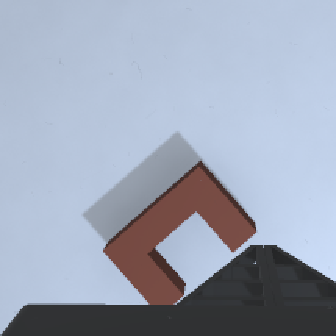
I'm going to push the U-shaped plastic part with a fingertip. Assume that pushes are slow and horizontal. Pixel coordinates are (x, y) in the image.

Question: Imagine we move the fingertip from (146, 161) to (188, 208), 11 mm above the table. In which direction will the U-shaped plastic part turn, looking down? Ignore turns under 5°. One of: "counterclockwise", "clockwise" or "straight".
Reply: clockwise
